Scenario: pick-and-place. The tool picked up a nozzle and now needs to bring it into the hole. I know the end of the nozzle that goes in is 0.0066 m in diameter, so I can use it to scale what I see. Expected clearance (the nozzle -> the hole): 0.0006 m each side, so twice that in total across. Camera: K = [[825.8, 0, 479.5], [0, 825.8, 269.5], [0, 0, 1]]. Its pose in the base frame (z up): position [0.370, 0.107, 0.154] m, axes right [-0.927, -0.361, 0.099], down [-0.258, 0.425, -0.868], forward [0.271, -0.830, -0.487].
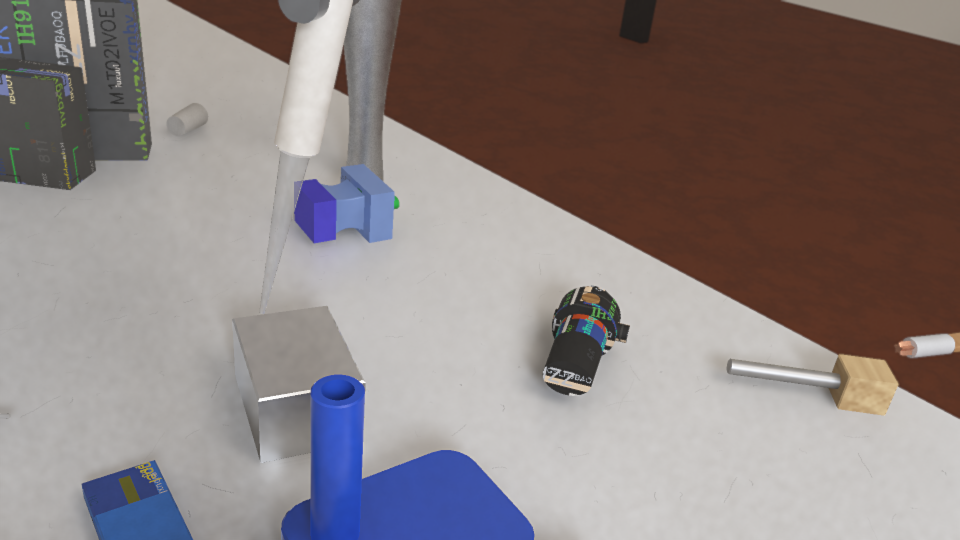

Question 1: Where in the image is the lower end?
(261,312)
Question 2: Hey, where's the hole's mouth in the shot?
(337,389)
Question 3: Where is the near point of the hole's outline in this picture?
(338,400)
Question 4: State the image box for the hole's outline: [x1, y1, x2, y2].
[320, 379, 354, 400]
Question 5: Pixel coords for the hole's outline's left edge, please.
(320,390)
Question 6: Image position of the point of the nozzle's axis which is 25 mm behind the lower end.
(280,222)
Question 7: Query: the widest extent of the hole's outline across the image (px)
34
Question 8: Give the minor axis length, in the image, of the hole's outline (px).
21
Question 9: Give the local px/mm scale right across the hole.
4.4
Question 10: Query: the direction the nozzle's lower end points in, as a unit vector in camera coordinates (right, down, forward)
[-0.29, 0.85, 0.43]
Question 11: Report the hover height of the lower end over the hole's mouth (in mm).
8
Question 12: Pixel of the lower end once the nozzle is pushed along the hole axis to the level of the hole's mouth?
(262,338)
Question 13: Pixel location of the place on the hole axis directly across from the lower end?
(338,363)
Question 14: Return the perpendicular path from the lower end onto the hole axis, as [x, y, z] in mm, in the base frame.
[-26.4, 9.1, 0.0]
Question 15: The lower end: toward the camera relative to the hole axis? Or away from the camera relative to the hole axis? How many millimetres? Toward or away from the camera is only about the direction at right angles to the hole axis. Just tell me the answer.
22 mm away
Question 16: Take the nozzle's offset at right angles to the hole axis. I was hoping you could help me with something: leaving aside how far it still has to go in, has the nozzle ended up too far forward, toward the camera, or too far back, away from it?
back
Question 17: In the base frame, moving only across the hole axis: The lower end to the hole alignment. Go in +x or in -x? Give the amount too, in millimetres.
26 mm -x
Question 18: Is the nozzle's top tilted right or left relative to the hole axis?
Right
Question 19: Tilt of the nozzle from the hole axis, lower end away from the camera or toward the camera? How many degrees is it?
0 degrees
